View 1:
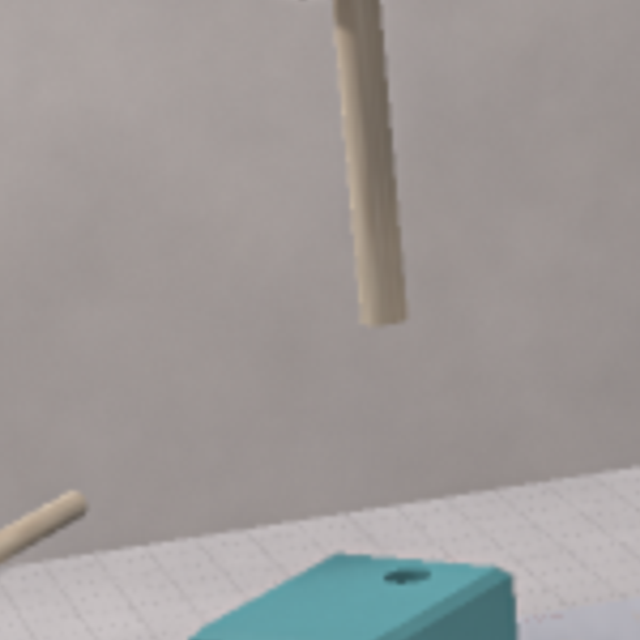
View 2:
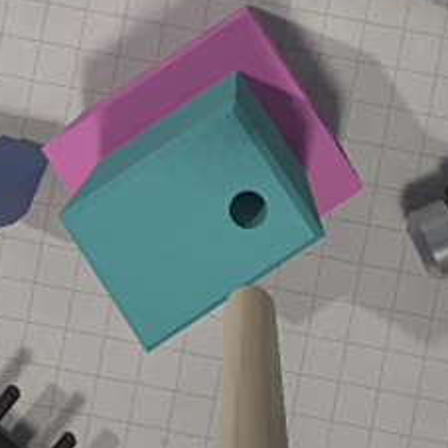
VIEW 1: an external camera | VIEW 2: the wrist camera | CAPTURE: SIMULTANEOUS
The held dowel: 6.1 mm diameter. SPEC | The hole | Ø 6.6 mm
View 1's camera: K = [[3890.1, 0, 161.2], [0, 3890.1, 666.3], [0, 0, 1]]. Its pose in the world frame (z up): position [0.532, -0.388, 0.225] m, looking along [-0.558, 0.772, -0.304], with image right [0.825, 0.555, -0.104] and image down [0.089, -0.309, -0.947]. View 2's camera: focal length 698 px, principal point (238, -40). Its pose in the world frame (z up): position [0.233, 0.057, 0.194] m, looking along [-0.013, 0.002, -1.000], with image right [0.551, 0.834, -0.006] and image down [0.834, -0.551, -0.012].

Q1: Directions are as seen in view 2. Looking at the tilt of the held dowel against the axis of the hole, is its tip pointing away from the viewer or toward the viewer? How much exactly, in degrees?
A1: 0°
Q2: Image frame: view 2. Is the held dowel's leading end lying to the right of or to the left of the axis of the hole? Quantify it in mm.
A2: 0 mm
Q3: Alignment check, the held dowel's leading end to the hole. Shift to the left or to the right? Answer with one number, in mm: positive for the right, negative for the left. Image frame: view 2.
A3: 0
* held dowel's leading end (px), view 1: (384, 320)
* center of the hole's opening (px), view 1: (407, 576)
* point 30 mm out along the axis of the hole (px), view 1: (388, 358)
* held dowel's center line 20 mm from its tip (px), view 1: (371, 169)
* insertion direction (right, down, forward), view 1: [0.10, 0.95, 0.30]
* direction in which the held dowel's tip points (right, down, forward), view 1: [0.10, 0.95, 0.31]
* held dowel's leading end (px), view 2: (249, 311)
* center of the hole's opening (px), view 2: (248, 209)
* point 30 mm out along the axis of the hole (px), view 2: (249, 291)
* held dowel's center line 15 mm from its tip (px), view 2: (251, 385)
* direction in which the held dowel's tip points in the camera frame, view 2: [0.01, 0.01, 1.00]
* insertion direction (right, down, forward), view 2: [0.01, 0.01, 1.00]
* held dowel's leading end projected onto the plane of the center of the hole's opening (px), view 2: (247, 209)
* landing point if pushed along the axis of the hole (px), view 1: (407, 576)
